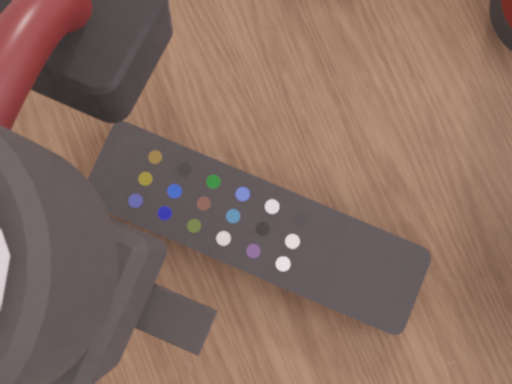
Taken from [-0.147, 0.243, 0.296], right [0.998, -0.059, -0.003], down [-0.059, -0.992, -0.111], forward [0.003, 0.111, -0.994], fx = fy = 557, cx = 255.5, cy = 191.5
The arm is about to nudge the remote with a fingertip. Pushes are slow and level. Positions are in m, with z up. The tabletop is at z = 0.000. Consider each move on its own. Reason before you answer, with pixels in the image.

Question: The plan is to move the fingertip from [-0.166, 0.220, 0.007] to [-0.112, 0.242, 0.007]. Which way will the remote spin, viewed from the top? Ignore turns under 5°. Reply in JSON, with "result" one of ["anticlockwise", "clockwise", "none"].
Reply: Center of mass: [255, 226]
Path: [223, 301] to [326, 253]
Looking along the push, its line passes 0.028 m right of the center of mass.
Pushing on the right turns it counterclockwise.
Answer: {"result": "anticlockwise"}

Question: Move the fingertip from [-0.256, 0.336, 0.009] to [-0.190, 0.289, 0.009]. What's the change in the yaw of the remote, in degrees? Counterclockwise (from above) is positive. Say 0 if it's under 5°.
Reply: Center of mass: [255, 226]
Path: [42, 90] to [170, 171]
The line of the push goes through the center of mass.
That leaves almost no lever to turn it.
Answer: 0

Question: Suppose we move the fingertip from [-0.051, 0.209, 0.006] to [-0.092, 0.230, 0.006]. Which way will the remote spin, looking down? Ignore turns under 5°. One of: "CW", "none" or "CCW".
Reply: Center of mass: [255, 226]
Path: [450, 309] to [365, 273]
The line of the push goes through the center of mass.
That leaves almost no lever to turn it.
Answer: none
